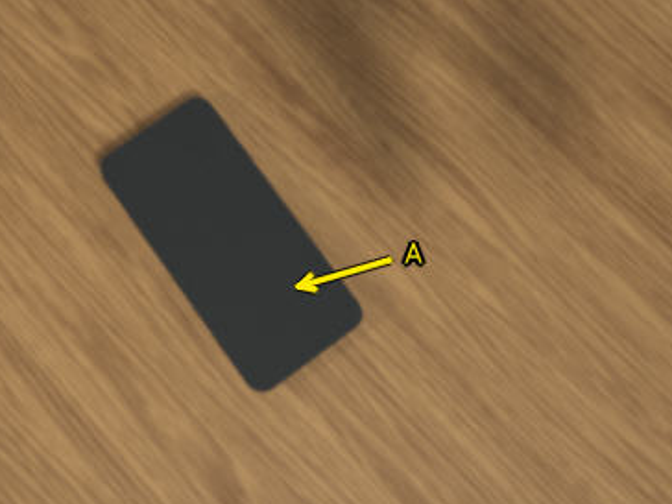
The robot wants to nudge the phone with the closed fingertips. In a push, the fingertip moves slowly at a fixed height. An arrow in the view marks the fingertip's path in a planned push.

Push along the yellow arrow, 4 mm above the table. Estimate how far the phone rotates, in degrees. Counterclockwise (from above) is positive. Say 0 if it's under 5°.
-19
